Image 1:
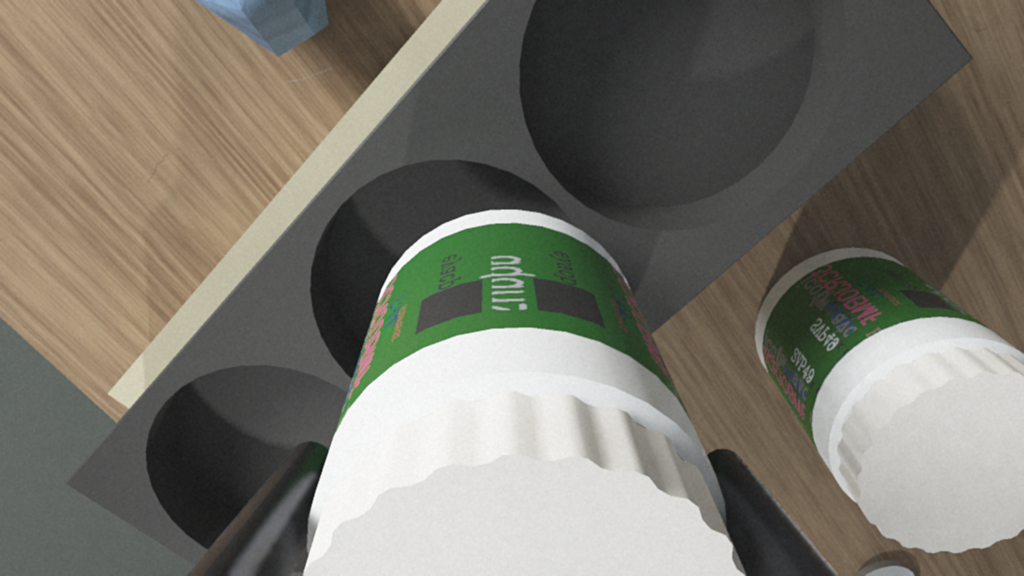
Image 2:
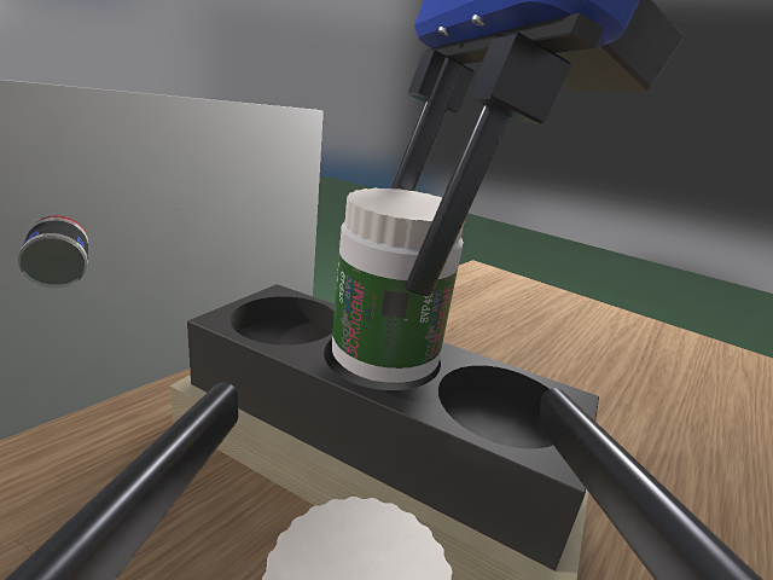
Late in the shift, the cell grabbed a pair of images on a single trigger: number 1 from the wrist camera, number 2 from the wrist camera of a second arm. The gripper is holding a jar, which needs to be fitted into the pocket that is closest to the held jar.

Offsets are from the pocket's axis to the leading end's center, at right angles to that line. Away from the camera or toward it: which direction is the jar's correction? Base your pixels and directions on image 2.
Away from the camera.
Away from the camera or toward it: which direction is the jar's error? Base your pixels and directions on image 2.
Toward the camera.
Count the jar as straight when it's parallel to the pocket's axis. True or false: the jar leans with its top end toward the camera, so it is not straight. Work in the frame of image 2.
True
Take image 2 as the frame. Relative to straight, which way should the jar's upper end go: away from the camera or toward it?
Its upper end should go away from the camera.
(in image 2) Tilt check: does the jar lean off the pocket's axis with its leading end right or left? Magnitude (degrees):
0°
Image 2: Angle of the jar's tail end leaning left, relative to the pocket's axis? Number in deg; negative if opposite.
0
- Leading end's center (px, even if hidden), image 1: (506, 330)
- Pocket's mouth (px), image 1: (453, 300)
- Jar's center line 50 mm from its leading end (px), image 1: (514, 478)
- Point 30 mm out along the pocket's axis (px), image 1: (440, 365)
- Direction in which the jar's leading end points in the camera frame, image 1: [-0.03, -0.41, 0.91]
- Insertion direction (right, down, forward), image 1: [0.01, -0.40, 0.92]
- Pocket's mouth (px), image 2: (382, 355)
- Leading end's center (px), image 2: (385, 352)
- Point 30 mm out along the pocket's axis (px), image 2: (389, 306)
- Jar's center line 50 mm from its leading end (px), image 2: (398, 263)
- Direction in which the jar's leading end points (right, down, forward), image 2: [-0.12, 0.90, 0.42]
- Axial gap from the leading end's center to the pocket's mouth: 9.2 mm
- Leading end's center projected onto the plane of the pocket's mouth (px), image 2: (383, 367)
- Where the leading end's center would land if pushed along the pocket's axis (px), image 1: (506, 312)
